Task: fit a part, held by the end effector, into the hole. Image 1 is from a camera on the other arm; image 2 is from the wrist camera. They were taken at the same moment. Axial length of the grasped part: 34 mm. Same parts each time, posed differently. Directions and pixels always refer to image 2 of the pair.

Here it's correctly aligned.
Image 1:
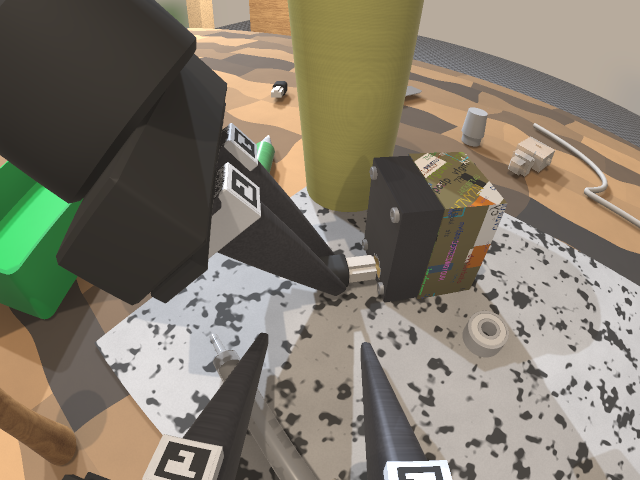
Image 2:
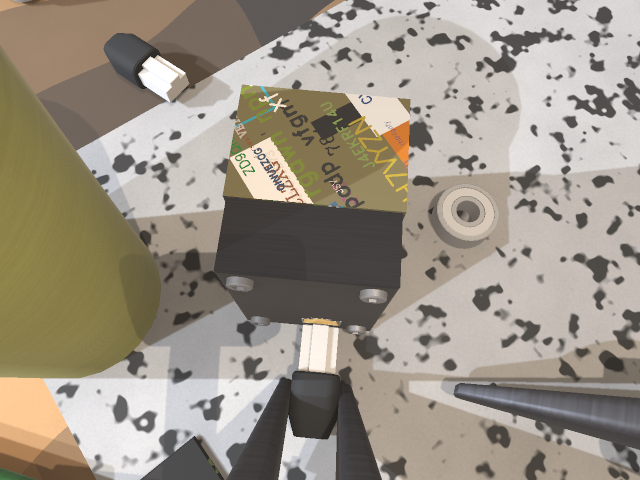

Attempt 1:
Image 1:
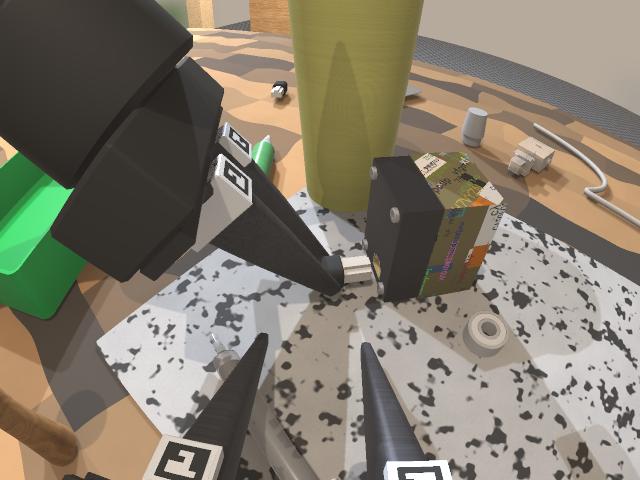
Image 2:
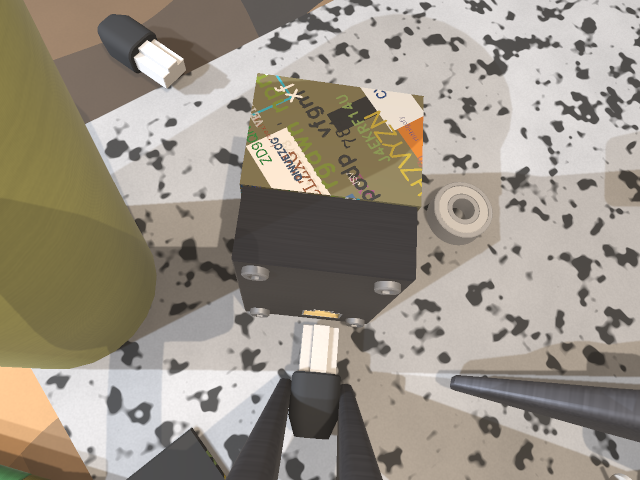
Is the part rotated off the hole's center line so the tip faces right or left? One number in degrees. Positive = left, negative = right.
0
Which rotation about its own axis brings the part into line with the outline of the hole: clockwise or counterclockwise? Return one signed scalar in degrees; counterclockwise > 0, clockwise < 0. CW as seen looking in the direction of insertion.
0
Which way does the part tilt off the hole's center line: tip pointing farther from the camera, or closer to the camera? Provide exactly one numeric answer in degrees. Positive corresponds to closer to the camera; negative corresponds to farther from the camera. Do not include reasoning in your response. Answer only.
0
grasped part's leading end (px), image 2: (320, 327)

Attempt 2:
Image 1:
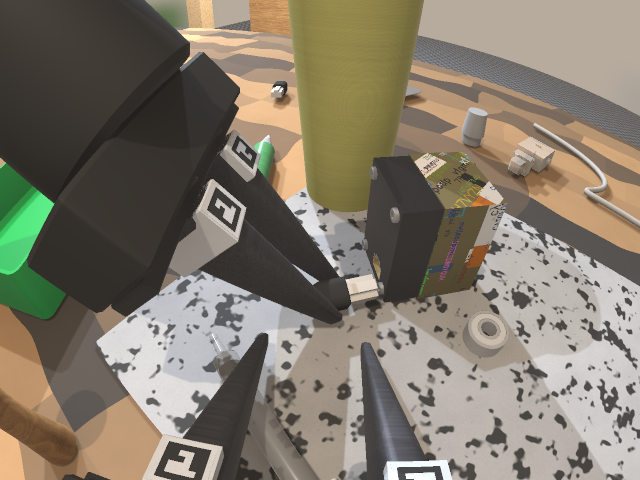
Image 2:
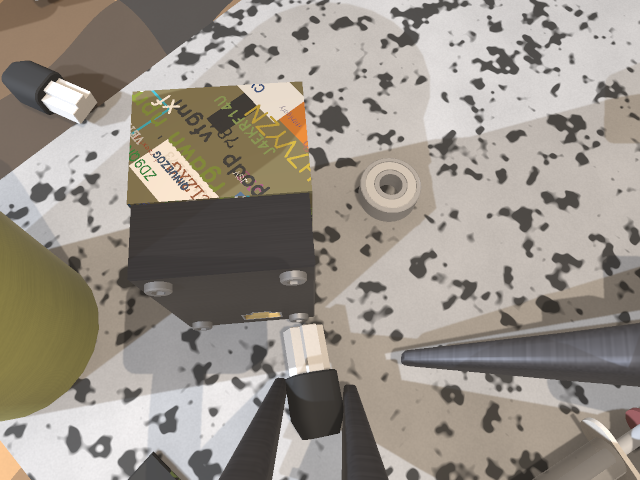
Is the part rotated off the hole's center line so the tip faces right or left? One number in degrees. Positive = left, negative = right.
5
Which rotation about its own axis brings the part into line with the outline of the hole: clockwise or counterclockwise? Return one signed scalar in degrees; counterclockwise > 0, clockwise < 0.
23
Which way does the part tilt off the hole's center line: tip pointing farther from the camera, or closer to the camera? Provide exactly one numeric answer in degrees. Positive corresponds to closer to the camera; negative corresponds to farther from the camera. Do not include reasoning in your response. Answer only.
0
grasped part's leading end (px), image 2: (302, 327)

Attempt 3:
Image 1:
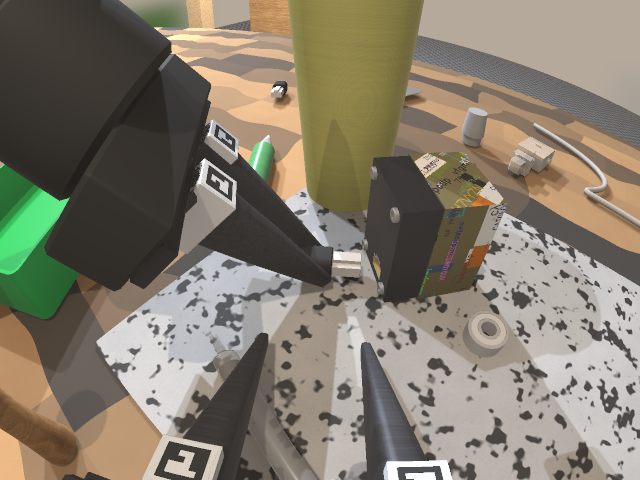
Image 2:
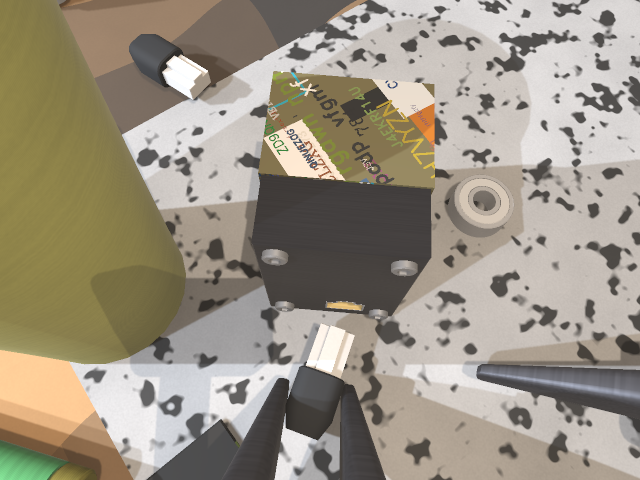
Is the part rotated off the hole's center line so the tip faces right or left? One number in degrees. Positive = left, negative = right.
-15
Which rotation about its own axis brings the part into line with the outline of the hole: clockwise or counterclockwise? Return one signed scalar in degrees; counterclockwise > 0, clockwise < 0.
0
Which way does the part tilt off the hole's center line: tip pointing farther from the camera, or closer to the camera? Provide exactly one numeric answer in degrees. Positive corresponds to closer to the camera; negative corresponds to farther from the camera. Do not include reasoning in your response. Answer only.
-1
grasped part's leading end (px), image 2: (337, 330)

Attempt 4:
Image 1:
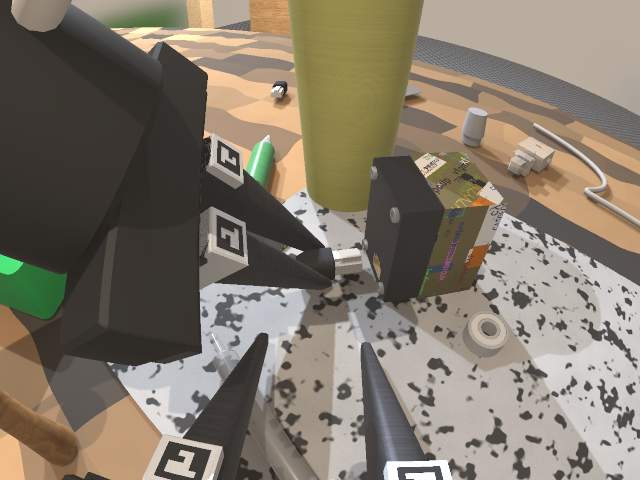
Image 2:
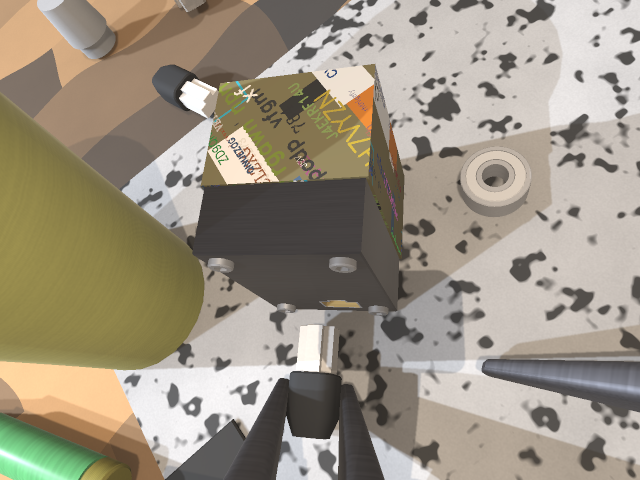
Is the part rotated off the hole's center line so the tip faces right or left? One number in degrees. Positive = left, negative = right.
0
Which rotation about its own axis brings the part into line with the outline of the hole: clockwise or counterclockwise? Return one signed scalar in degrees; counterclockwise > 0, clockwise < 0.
-1
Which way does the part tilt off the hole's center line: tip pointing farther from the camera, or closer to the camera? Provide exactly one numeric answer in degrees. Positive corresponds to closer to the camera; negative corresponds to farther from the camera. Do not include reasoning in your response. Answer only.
0
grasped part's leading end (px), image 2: (320, 327)

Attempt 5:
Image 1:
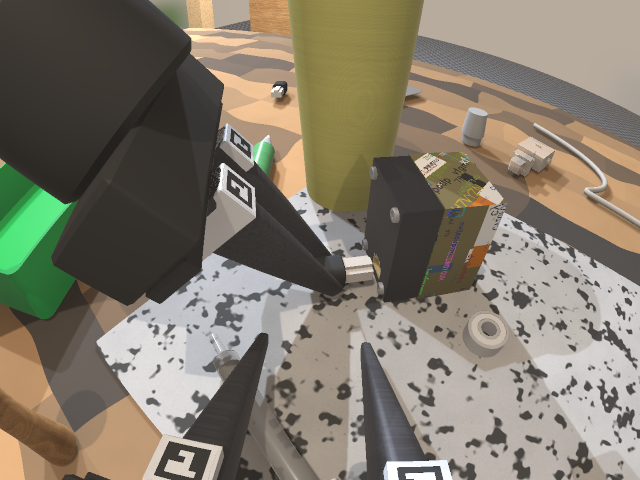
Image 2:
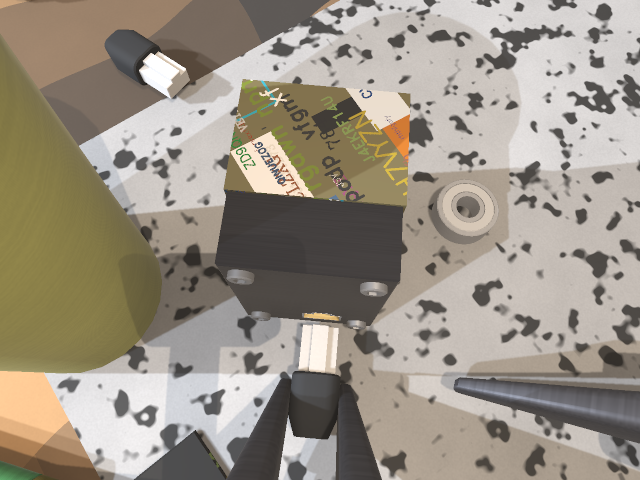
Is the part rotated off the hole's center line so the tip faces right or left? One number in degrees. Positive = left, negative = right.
0
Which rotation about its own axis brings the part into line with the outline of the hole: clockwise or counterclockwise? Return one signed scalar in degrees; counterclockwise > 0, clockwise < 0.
0
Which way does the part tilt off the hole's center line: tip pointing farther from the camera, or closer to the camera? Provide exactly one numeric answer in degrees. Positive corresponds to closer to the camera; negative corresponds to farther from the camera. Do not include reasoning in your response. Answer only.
0
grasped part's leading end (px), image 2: (320, 327)
